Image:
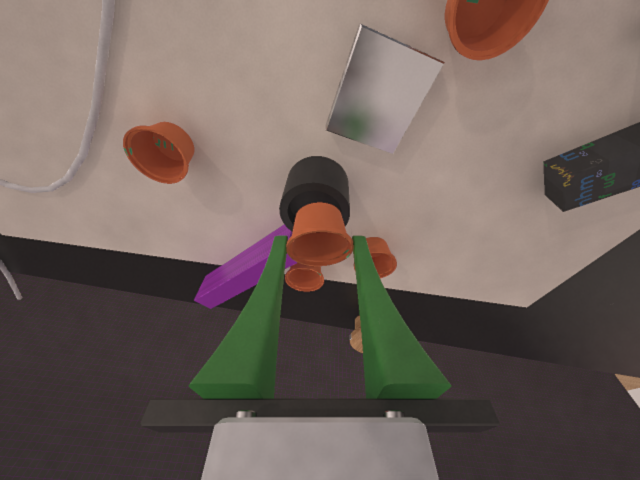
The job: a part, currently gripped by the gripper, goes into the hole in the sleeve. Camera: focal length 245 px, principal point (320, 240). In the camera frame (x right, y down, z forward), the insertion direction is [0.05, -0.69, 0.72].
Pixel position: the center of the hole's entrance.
(314, 213)
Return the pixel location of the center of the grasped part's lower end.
(318, 218)
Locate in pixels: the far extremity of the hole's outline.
(312, 233)
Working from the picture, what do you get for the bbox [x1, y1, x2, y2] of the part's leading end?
[295, 202, 341, 231]
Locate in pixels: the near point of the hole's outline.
(316, 190)
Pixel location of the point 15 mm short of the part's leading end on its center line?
(319, 243)
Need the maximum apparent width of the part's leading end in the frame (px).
46 px
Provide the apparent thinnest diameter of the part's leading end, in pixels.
29 px
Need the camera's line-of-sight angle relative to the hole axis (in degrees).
38°
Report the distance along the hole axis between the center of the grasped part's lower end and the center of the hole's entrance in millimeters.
10 mm
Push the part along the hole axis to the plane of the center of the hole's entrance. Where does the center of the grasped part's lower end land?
(319, 206)
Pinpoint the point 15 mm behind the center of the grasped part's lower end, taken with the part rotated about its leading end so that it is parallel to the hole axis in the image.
(316, 239)
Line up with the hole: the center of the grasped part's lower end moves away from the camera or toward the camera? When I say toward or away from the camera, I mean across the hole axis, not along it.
Away
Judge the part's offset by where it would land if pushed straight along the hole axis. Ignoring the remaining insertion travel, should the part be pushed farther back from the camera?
Yes.
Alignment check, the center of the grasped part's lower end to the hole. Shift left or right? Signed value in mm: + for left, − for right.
+2
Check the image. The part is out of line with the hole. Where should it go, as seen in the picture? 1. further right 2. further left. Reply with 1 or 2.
2
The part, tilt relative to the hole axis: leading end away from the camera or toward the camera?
Toward
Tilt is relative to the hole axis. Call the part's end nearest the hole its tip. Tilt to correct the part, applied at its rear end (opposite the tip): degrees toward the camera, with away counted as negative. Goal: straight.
11°
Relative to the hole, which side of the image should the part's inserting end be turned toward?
Right
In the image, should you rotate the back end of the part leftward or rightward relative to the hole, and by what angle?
Leftward, 6°
